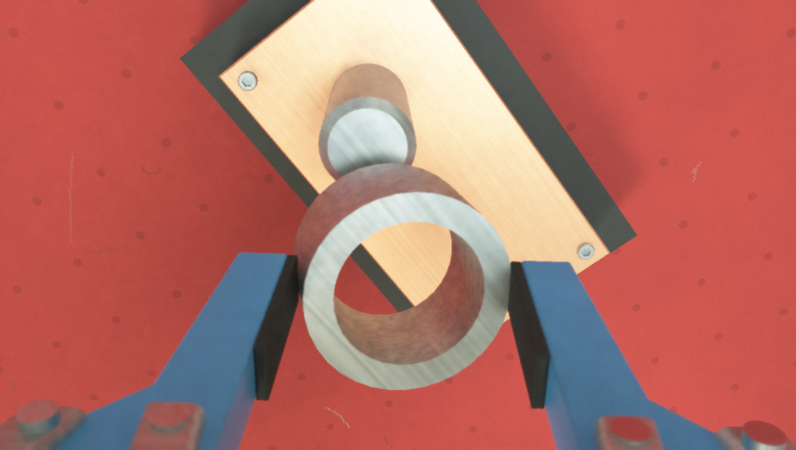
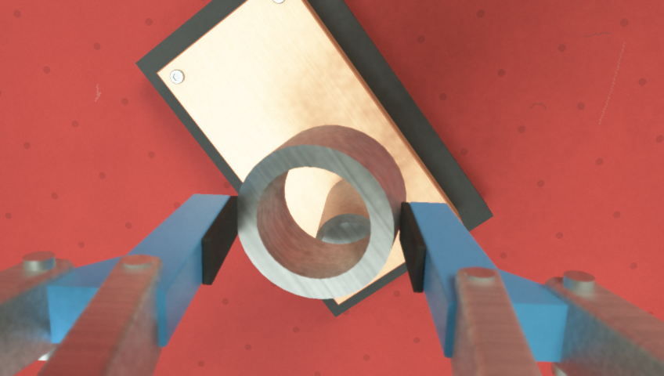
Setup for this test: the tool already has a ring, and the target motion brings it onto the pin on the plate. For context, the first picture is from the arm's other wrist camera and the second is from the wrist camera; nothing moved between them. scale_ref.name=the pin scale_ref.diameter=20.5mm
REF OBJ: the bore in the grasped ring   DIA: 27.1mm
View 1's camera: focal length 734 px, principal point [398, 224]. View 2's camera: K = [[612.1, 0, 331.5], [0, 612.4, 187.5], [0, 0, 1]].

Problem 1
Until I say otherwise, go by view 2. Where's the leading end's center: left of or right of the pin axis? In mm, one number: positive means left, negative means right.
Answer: +6.3
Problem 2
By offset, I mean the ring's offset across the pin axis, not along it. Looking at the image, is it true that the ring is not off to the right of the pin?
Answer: Yes
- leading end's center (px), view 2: [334, 195]
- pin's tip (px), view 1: [367, 148]
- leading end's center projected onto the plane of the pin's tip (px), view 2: [337, 185]
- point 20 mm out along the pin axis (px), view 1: [366, 177]
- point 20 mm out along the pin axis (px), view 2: [346, 278]
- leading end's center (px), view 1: [386, 253]
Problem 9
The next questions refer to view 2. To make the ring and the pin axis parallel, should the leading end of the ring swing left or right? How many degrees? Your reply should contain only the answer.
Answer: 10 degrees left
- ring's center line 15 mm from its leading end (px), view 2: [319, 215]
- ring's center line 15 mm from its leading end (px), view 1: [402, 281]
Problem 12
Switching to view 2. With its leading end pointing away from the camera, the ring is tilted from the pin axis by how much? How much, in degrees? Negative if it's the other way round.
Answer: -4
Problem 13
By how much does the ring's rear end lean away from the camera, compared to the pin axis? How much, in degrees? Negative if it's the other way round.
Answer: +4
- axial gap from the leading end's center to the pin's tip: 10.7 mm
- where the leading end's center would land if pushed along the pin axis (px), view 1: [386, 233]
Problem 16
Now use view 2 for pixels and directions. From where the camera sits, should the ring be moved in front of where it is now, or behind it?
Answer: behind
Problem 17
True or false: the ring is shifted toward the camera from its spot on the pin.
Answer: True
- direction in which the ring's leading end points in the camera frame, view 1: [-0.21, -0.31, 0.93]
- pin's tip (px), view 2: [349, 250]
